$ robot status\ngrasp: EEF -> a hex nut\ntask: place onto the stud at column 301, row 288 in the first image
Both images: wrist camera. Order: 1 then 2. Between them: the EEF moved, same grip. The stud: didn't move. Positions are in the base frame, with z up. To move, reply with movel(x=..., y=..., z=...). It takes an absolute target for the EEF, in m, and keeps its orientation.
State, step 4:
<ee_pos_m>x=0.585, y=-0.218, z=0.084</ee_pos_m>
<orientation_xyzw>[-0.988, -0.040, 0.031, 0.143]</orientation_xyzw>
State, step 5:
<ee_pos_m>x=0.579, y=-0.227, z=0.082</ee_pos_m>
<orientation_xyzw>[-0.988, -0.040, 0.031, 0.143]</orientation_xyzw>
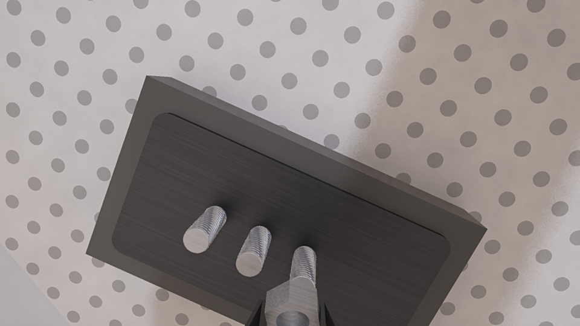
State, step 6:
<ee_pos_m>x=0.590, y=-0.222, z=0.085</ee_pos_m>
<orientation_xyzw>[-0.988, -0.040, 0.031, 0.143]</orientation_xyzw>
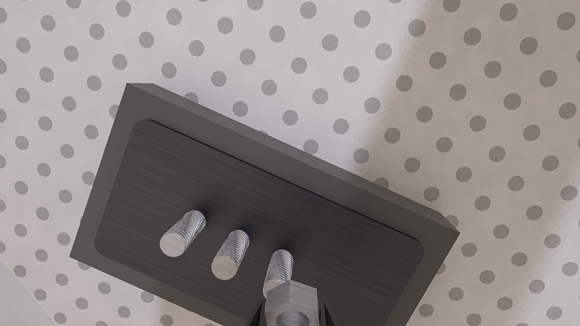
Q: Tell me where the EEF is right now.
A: x=0.590, y=-0.222, z=0.085
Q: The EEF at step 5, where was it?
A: x=0.579, y=-0.227, z=0.082
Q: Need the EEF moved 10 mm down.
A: movel(x=0.590, y=-0.222, z=0.075)
